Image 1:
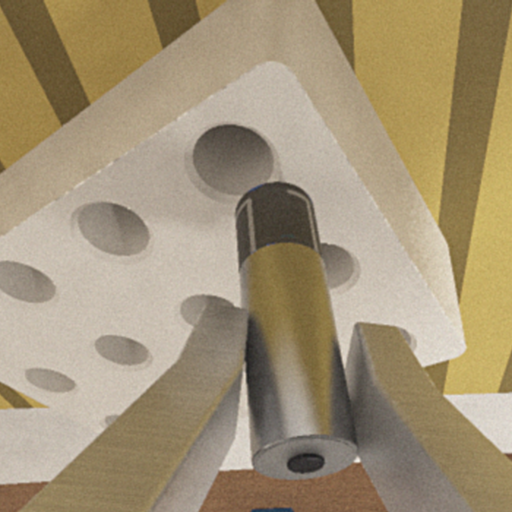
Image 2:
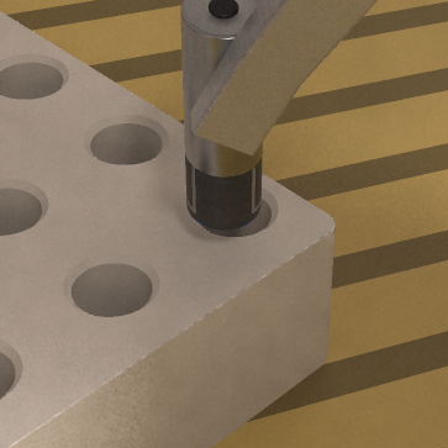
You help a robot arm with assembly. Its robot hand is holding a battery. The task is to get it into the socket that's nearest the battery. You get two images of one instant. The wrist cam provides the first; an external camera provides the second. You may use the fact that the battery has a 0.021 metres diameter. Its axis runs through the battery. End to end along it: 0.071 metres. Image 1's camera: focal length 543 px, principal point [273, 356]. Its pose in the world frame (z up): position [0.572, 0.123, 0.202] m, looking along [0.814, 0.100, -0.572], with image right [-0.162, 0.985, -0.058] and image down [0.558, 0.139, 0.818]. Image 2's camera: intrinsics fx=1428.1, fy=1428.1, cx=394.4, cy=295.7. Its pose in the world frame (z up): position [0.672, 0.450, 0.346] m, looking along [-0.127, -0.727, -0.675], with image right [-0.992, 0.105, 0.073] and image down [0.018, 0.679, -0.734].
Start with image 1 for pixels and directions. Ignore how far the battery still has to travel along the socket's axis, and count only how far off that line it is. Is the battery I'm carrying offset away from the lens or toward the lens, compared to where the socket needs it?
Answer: It's offset away from the lens.

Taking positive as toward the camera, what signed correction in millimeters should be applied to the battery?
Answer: +4 mm
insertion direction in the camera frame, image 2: [-0.07, 0.73, 0.67]
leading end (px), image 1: [274, 213]
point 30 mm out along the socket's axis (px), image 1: [220, 244]
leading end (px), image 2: [224, 203]
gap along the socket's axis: 0.012 m
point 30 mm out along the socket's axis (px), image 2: [233, 125]
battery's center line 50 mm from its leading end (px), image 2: [223, 71]
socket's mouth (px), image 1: [232, 166]

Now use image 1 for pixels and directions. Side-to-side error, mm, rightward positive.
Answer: 13 mm

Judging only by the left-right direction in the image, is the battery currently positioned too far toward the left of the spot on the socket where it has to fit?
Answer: No

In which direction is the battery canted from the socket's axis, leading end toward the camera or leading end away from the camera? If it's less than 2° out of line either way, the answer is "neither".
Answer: neither
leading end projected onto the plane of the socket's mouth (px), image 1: [277, 183]

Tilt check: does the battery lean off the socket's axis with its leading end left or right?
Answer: left

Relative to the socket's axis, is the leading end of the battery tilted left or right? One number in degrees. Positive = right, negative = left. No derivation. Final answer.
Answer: -8
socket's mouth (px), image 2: [234, 208]
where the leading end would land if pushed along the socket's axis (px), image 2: [224, 236]

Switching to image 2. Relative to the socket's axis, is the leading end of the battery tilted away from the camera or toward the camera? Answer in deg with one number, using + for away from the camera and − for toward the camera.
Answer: 8
